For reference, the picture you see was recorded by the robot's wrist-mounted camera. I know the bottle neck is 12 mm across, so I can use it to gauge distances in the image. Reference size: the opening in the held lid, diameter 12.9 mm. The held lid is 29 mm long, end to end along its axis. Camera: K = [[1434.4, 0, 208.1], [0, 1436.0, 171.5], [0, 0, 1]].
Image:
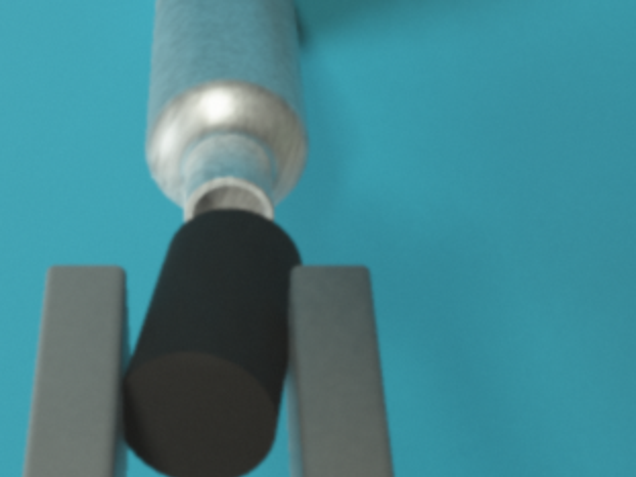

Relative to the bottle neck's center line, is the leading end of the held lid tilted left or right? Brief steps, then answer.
Leading end at (234, 266)
20 mm back along its center line: (208, 368)
If it were straight, that would be at (237, 381)
The difference has a component of 28.2 px left
At about 9.82 px/mm, that's 28.2 / 9.82 = 2.9 mm
Its back end leans asin(2.9 / 20) = 8° that way, so its leading end points right
So: Right

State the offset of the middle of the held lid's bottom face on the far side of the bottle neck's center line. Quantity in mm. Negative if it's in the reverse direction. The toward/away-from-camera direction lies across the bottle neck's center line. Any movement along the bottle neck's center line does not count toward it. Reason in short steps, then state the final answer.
Leading end at (234, 266), bottle neck at (229, 216)
Gap along the axis ≈ 26.0 mm
Pushed straight on, it lands at (231, 149)
Its miss has a component of 67.4 px towards the camera
Scale that way ≈ 6.44 px/mm
Offset = 67.4 / 6.44 = 10.5 mm
So: -10.5

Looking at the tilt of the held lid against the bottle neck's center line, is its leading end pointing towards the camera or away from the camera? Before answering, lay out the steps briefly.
If it were straight, the held lid would be seen about 36° from end-on
It's seen about 32° from end-on
Its back end leans 36 - 32 = 4° towards the camera, so its leading end points away from the camera
So: Away

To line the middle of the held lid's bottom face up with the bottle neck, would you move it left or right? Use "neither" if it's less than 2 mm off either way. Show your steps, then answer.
Leading end at (234, 266), bottle neck at (229, 216)
Gap along the axis ≈ 26.0 mm
Pushed straight on, it lands at (231, 149)
Its miss has a component of 3.8 px right
Scale that way ≈ 7.62 px/mm
Offset = 3.8 / 7.62 = 0.5 mm
So: neither
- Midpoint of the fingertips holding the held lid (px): (208, 326)
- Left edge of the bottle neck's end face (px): (184, 217)
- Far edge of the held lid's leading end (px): (234, 324)
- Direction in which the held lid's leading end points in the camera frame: [0.15, -0.46, 0.88]
